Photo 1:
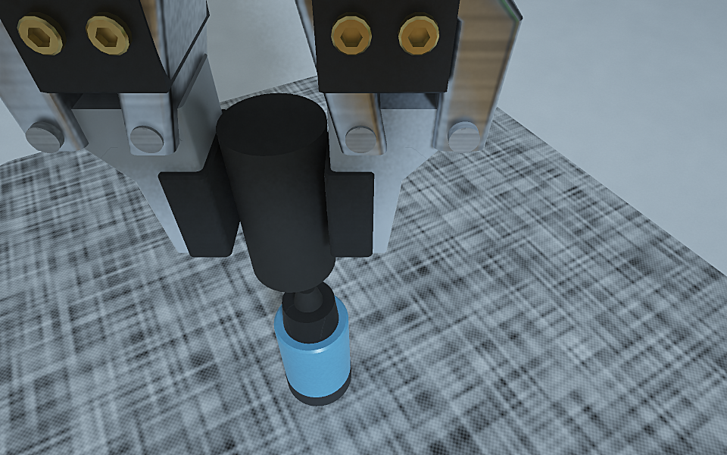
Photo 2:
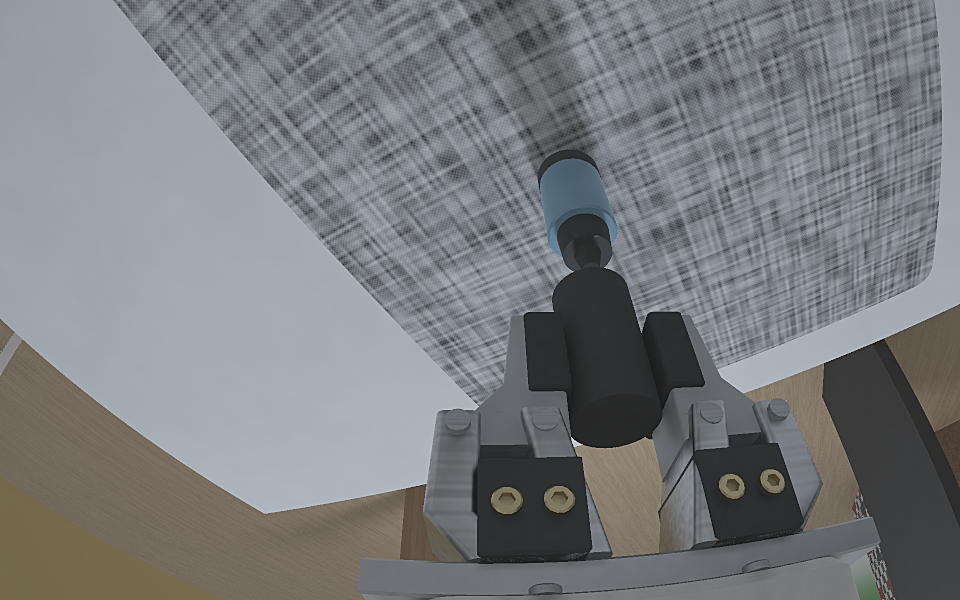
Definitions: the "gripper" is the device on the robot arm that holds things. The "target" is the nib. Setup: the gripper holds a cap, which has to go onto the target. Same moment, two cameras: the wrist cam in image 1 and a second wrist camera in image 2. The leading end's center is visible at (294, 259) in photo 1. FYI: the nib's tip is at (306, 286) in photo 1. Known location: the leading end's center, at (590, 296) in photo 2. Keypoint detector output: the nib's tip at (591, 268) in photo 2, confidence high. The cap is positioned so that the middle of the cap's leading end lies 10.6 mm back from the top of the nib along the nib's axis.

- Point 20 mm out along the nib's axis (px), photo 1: (298, 231)
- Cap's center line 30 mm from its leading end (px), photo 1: (277, 155)
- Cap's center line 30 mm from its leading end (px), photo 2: (610, 394)
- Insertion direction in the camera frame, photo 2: [0.00, -0.69, 0.72]
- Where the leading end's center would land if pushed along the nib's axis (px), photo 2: (584, 268)
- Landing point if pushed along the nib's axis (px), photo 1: (299, 286)
